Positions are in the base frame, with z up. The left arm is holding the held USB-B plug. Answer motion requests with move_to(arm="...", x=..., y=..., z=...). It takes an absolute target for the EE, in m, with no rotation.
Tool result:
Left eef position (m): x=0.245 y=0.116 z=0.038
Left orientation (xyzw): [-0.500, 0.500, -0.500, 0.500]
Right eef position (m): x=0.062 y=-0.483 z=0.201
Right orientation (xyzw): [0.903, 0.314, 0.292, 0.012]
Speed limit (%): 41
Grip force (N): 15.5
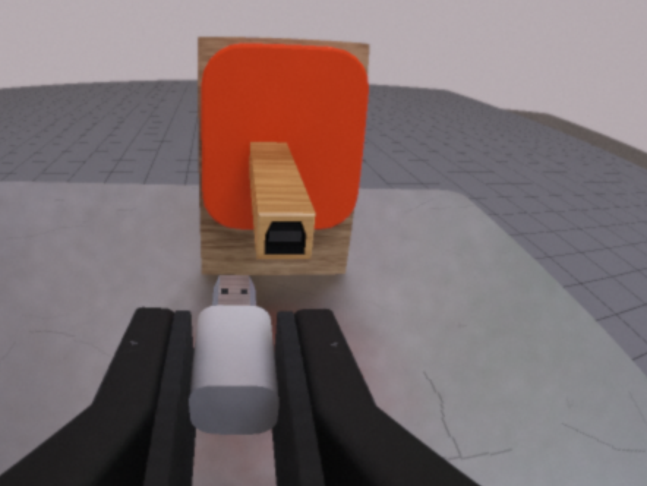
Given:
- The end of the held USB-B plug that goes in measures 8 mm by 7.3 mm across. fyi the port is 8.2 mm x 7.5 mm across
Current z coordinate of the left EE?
0.038 m
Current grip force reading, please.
15.5 N
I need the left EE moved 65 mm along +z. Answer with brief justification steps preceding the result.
Now at x=0.245 y=0.116 z=0.038
Move by x=0.000 y=0.000 z=0.065
x: 0.245 + 0.000 = 0.245
y: 0.116 + 0.000 = 0.116
z: 0.038 + 0.065 = 0.103
Answer: move_to(arm="left", x=0.245, y=0.116, z=0.103)
